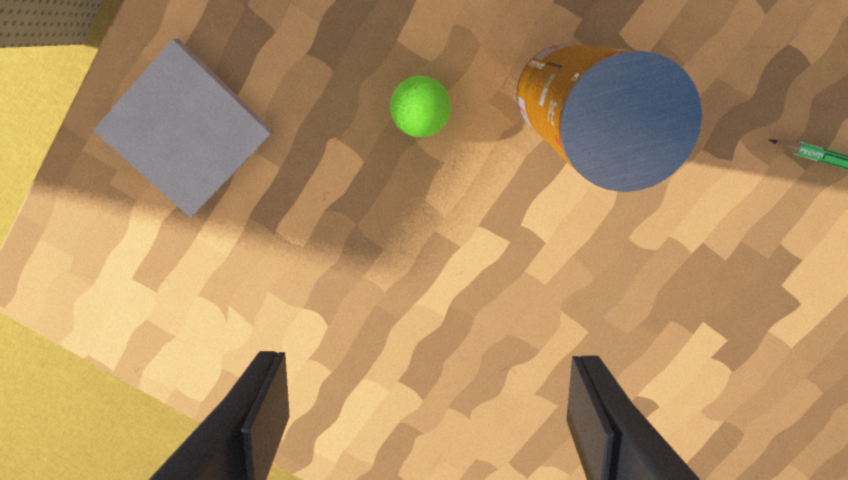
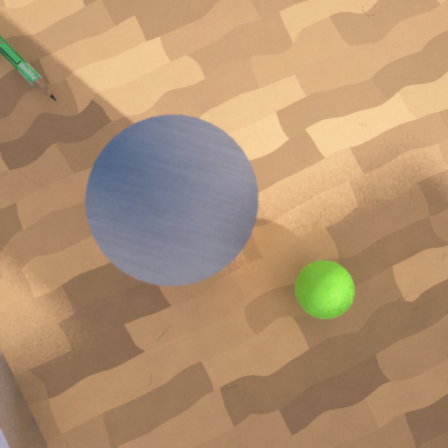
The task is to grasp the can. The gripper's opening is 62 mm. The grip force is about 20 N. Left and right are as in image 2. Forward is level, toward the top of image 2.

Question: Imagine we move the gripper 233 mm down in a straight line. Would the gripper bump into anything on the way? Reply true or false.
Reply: false
